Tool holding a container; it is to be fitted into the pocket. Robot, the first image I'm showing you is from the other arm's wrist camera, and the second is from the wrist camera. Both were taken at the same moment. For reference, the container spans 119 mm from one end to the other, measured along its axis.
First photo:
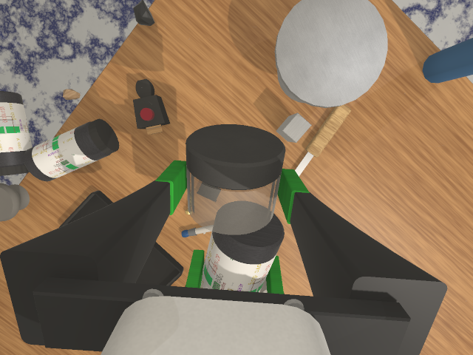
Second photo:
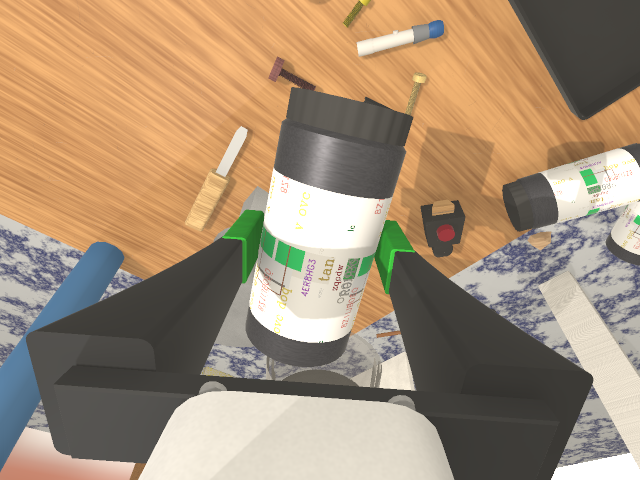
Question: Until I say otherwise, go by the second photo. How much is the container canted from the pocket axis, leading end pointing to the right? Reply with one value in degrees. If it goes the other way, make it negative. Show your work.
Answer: Leading end at (296, 333)
50 mm back along its center line: (316, 249)
If it were straight, that would be at (301, 247)
The difference has a component of 15.7 px to the right
At about 2.05 px/mm, that's 15.7 / 2.05 = 7.7 mm
Its rear end leans asin(7.7 / 50) = 9° that way, so its leading end points to the left
Answer: -9
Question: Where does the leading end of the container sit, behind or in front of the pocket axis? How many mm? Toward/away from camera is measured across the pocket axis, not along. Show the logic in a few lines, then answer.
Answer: The second photo: leading end at (296, 333), pocket at (324, 358)
The first photo: leading end at (250, 221), pocket at (231, 204)
Let g be the gap along the axis, d the offset away from the second photo's camera, and s the offset to the right in the second photo
s ≈ -16.2 mm
In the second photo it looks 11.4 mm out along the axis: 0.78 g + 0.63 d + 0.03 s = 11.4
In the first photo it looks 11.9 mm out along the axis: 0.79 g - 0.61 d = 11.9
Solving: g = 15.1 mm, d = 0.1 mm
Answer: 0.1 mm behind
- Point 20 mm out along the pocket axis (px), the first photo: (229, 224)
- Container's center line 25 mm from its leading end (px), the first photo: (243, 243)
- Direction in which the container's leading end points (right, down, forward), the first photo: [0.22, -0.83, -0.52]
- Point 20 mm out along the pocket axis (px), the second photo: (327, 328)
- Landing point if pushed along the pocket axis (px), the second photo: (295, 356)
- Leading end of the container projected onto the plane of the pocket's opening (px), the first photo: (253, 205)
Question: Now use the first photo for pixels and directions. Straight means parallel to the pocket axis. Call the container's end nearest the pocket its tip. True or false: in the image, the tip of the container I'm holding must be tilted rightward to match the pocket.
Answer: False
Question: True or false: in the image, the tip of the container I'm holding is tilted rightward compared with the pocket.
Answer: True
